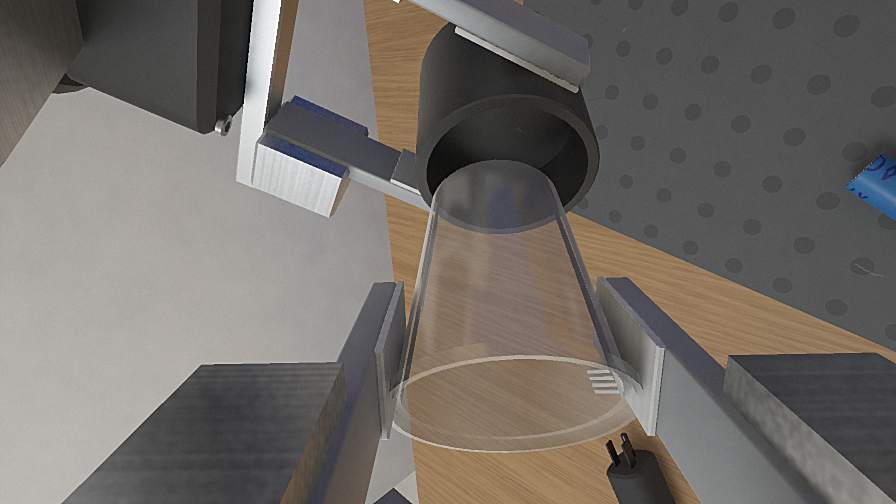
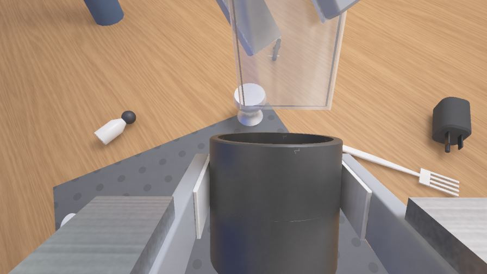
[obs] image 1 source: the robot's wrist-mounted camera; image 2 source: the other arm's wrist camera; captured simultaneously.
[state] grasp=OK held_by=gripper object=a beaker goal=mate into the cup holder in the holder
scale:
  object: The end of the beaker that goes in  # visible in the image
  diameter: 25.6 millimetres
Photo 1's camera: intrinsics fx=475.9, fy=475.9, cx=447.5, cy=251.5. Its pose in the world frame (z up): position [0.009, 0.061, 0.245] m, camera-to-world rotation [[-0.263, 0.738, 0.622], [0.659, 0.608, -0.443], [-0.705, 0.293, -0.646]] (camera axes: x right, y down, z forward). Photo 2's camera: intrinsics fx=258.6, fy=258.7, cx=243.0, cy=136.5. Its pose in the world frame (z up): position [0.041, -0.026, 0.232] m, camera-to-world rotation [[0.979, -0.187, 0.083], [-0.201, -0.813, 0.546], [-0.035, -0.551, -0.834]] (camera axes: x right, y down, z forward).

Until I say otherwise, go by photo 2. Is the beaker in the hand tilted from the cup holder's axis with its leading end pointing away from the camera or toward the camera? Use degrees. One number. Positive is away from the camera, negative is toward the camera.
1
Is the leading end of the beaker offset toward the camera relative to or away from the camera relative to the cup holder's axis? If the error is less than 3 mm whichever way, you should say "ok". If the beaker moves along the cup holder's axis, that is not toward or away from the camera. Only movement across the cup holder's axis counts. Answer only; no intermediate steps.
ok
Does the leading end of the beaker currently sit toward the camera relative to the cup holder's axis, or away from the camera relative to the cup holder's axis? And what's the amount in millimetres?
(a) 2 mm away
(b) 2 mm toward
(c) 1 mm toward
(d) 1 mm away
b
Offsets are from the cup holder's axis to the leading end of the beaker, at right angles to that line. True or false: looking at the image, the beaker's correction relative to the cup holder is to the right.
False
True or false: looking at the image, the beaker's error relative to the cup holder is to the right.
True
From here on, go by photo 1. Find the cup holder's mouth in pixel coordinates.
(506, 175)
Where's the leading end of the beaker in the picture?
(494, 208)
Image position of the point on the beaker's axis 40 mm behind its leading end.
(509, 400)
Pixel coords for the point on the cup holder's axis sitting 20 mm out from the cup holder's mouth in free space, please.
(515, 249)
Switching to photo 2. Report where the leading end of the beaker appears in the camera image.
(284, 109)
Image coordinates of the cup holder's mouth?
(274, 137)
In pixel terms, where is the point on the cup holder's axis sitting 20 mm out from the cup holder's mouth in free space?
(275, 69)
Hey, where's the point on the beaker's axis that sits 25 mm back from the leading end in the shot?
(286, 19)
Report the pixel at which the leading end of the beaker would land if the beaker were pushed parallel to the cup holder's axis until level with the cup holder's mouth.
(283, 137)
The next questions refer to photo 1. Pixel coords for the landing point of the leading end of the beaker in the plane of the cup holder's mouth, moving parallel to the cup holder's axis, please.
(491, 180)
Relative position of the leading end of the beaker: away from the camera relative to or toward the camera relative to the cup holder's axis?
away
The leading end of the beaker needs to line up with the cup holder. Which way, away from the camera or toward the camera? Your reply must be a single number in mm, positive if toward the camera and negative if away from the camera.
1
